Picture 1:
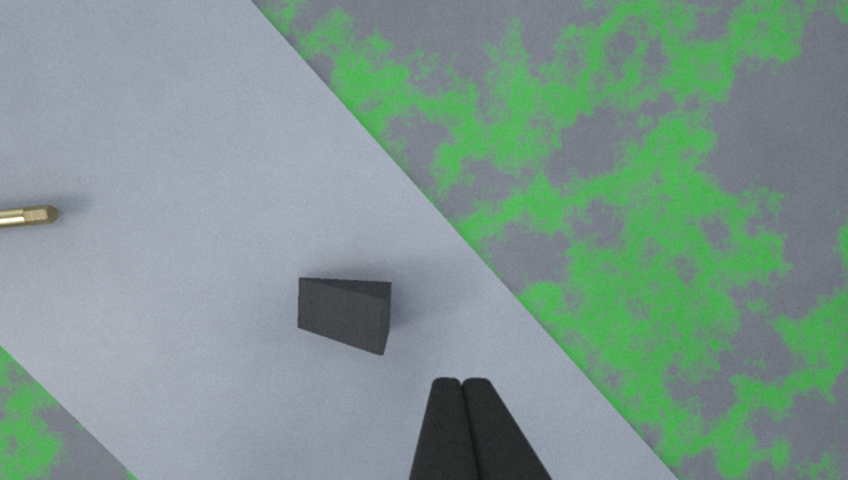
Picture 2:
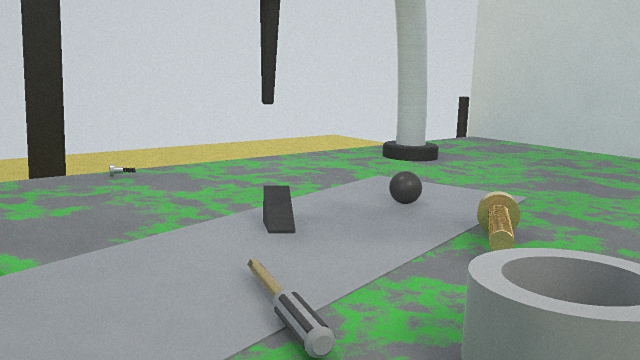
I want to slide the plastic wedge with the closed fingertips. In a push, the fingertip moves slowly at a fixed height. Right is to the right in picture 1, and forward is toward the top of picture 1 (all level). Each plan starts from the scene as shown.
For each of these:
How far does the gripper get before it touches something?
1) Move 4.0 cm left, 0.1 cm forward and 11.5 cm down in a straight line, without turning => About 7.9 cm
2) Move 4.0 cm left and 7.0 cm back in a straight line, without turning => All the way
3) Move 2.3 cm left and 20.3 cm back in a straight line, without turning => All the way
